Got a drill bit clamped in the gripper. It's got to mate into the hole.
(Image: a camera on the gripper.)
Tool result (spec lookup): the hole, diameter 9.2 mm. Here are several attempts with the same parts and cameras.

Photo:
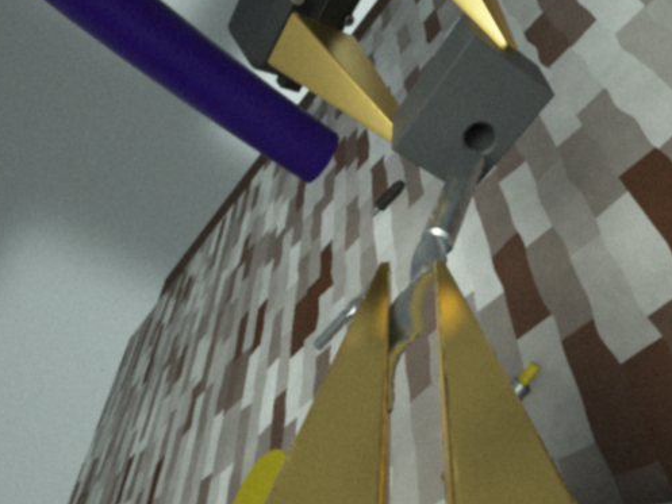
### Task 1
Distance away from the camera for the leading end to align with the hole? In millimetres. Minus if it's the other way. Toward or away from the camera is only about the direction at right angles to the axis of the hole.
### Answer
-3.0
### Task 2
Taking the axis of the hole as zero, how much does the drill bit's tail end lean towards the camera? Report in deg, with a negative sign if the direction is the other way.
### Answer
-1
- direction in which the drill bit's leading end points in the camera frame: [0.31, -0.68, 0.67]

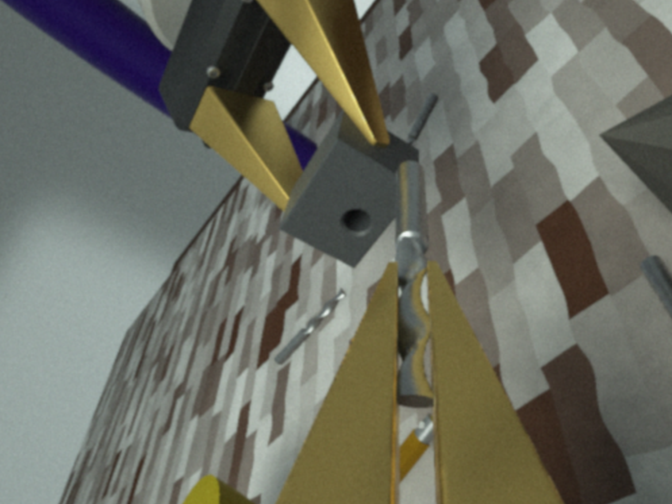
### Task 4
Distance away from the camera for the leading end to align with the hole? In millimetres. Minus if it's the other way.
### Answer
21.0
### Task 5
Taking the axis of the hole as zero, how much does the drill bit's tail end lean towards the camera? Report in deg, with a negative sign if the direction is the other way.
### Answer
2
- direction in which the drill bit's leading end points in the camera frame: [0.01, -0.63, 0.77]

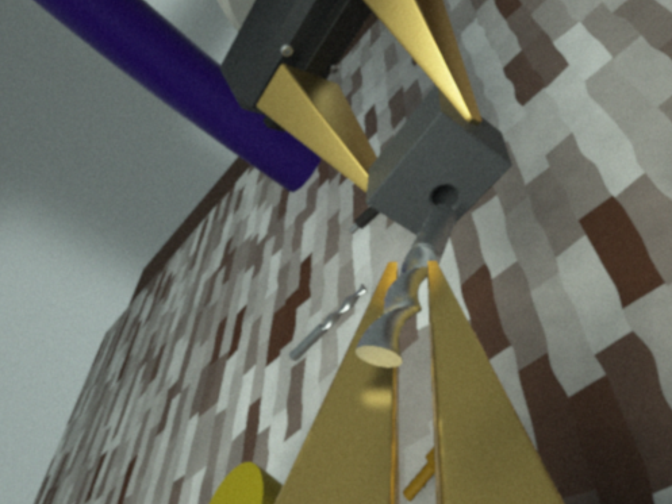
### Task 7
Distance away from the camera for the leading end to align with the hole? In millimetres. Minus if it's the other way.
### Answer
0.9
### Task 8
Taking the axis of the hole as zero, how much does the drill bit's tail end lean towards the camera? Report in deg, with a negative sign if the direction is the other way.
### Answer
17
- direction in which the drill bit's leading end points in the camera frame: [0.21, -0.39, 0.90]

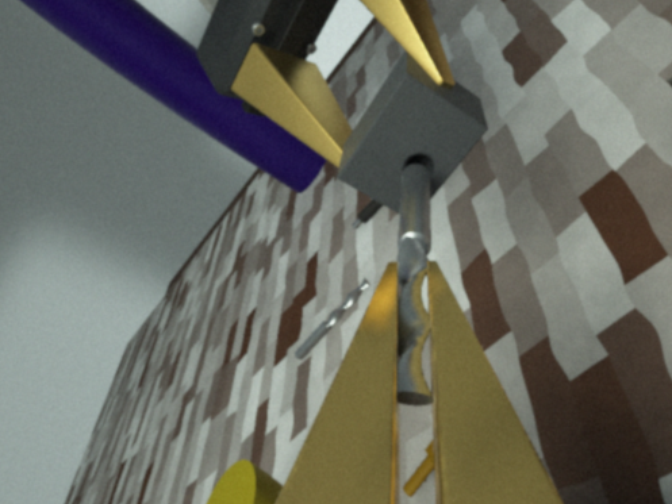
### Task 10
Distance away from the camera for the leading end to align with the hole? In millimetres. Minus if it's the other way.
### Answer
0.6
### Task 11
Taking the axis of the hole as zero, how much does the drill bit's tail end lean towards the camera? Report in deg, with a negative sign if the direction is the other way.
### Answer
1
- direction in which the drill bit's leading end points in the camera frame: [0.04, -0.62, 0.79]

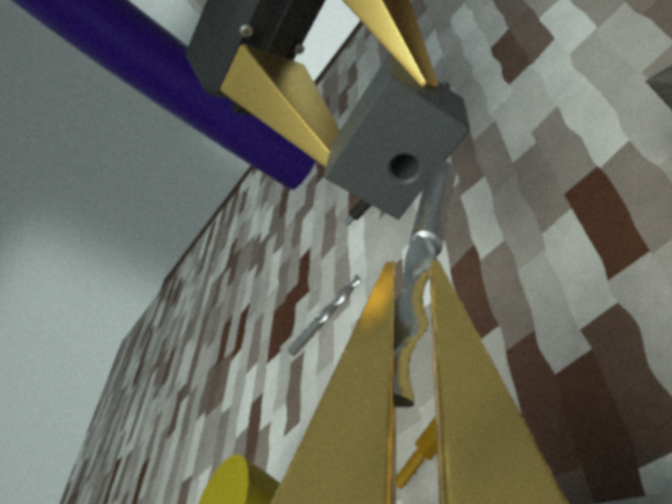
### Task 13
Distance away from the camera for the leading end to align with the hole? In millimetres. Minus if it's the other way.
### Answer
3.0
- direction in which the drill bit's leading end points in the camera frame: [0.17, -0.63, 0.76]

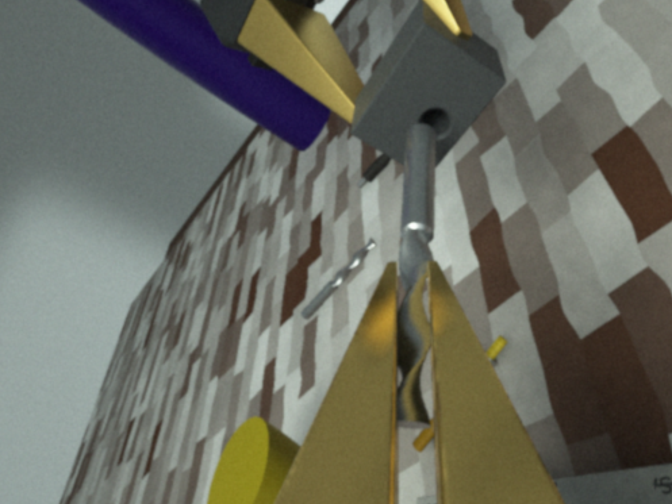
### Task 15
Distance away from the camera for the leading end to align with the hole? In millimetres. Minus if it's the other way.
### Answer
3.1
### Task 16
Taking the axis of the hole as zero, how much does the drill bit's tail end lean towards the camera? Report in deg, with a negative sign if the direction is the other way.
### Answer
-11
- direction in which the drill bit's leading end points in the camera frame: [0.06, -0.81, 0.59]

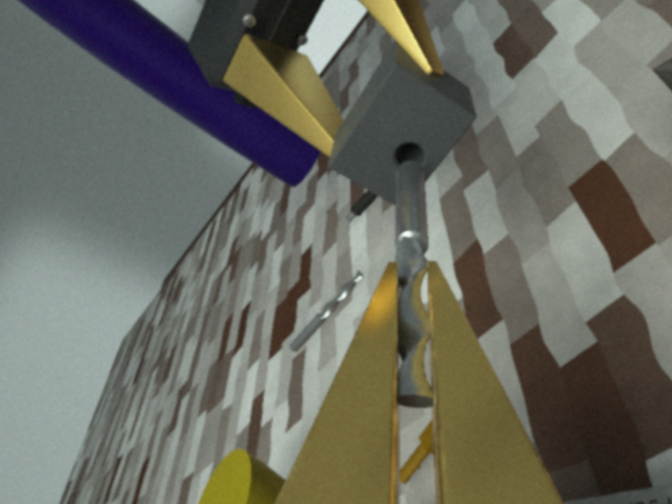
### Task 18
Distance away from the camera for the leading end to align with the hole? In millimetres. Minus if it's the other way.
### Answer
0.0
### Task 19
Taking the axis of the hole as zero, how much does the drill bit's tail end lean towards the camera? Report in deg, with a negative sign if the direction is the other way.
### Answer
0
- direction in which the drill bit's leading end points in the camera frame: [0.01, -0.63, 0.77]
